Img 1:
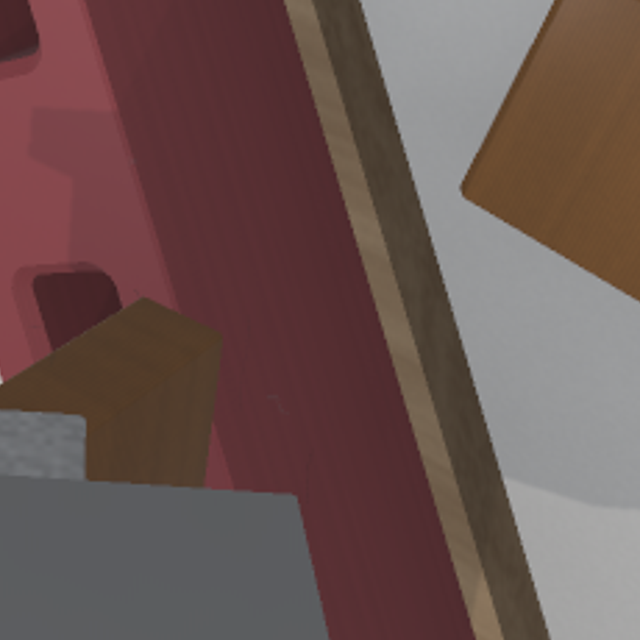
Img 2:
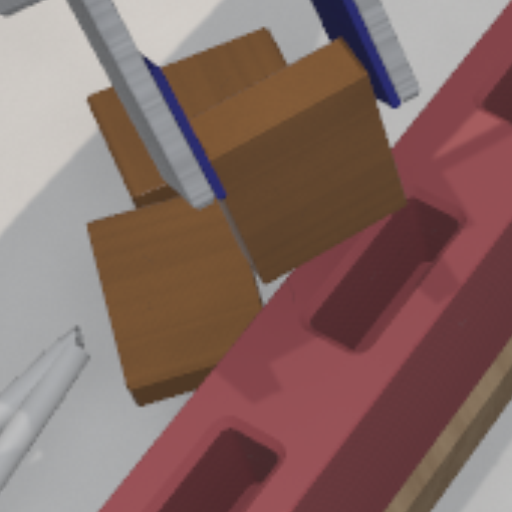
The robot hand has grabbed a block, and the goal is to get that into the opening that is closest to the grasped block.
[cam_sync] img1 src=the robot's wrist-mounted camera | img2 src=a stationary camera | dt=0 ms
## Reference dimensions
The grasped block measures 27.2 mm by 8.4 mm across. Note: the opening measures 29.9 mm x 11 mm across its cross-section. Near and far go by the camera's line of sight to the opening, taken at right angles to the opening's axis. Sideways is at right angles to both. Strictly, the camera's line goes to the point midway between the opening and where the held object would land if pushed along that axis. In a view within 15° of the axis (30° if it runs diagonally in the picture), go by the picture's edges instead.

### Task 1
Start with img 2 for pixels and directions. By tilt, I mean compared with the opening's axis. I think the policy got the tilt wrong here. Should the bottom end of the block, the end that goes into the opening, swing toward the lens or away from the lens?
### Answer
toward
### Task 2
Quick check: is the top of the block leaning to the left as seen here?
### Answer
Yes.
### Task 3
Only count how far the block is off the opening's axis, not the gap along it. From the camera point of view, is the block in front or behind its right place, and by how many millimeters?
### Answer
Behind, 7.9 mm
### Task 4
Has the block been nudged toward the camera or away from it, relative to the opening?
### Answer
Away from it
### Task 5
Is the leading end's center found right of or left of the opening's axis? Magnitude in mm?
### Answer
7.4 mm left
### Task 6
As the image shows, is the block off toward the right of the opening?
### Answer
No
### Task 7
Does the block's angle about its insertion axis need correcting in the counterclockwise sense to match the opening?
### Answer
Yes.
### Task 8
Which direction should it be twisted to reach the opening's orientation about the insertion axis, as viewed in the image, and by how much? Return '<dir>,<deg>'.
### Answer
counterclockwise,25
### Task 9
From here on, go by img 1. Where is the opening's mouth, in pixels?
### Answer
(104, 424)
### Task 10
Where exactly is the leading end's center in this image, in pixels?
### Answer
(170, 446)
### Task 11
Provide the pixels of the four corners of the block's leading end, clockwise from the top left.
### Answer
(151, 299), (222, 333), (189, 589), (124, 547)
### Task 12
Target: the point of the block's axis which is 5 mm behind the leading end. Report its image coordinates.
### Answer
(137, 473)
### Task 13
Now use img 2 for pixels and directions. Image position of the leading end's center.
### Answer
(325, 229)
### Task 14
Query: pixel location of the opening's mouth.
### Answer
(384, 268)
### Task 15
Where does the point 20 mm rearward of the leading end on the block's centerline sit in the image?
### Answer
(300, 163)
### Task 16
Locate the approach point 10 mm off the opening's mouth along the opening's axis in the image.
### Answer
(375, 235)
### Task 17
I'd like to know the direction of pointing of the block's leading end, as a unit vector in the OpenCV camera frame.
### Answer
[0.02, 0.42, 0.91]
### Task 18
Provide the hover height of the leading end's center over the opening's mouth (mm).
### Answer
3.7
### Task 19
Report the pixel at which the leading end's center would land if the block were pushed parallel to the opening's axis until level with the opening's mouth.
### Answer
(329, 241)
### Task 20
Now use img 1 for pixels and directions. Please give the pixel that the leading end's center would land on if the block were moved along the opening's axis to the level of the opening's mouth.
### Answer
(193, 426)
